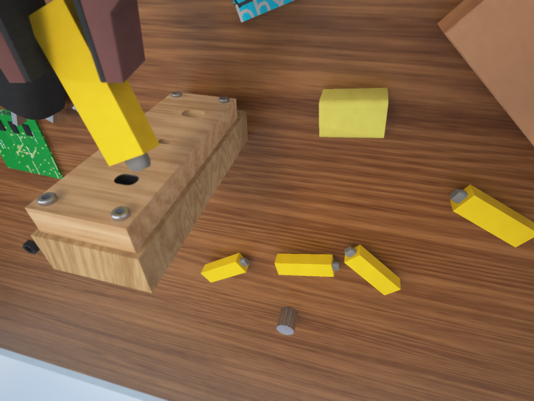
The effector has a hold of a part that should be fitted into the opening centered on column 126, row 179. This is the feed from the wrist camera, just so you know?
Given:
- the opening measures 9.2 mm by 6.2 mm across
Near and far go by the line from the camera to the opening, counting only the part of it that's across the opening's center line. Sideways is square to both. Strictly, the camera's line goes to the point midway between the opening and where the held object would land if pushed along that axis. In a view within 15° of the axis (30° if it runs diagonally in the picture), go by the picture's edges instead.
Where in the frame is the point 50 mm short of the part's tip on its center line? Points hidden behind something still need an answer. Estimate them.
(65, 25)
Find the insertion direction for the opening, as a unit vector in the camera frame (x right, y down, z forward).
[0.00, 0.76, 0.65]
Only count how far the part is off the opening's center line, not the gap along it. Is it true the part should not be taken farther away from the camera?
No
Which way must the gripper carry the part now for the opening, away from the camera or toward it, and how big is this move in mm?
Away from the camera, 10.2 mm.
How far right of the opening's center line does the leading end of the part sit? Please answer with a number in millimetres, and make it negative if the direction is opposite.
6.7
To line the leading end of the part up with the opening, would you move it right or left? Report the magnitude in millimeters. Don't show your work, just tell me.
left, 6.7 mm
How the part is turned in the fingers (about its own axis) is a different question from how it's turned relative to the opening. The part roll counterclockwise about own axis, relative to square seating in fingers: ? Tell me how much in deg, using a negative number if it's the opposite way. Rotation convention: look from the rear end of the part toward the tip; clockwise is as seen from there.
-12.2
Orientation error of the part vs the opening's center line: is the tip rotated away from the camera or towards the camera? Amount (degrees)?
towards, 24.9°
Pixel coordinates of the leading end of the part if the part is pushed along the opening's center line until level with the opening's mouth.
(148, 188)
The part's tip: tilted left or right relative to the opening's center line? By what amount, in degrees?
right, 10.0°
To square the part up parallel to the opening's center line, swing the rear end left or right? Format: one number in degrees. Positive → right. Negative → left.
10.0
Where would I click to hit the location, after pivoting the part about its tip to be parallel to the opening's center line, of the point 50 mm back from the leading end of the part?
(95, 16)
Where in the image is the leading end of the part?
(142, 168)
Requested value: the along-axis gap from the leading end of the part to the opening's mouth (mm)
9.4 mm
